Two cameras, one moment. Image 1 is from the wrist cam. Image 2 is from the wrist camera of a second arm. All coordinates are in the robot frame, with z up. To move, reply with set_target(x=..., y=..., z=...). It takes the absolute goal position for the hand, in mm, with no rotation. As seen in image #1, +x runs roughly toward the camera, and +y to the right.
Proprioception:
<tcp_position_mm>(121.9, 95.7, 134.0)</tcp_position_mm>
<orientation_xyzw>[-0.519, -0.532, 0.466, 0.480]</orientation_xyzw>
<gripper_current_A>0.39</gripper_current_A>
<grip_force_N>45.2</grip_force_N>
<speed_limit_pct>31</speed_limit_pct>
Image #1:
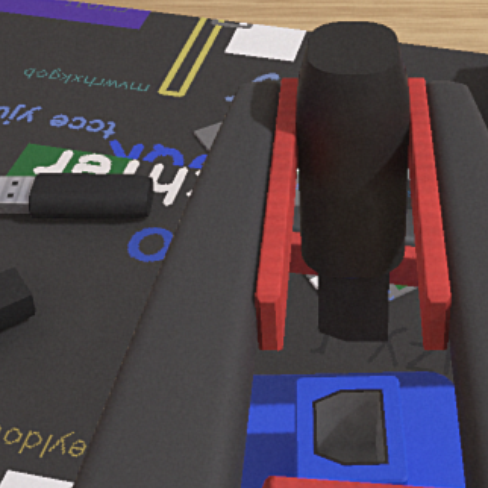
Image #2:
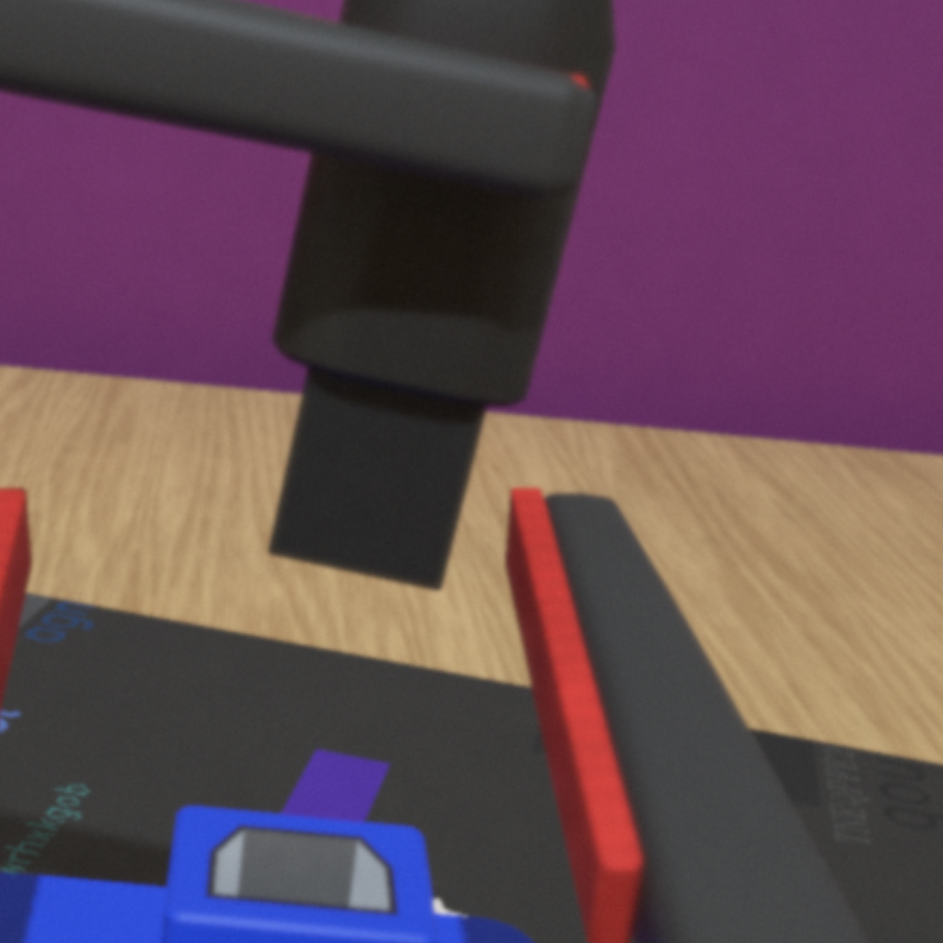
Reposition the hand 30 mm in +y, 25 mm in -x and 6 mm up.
set_target(x=96.9, y=125.7, z=140.0)
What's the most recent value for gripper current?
0.39 A
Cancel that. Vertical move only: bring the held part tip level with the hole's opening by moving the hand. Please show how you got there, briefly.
Now at (121.9, 95.7, 134.0)
Move by (0.0, 0.0, -25.3)
x: 121.9 + 0.0 = 121.9
y: 95.7 + 0.0 = 95.7
z: 134.0 - 25.3 = 108.7
So: set_target(x=121.9, y=95.7, z=108.7)
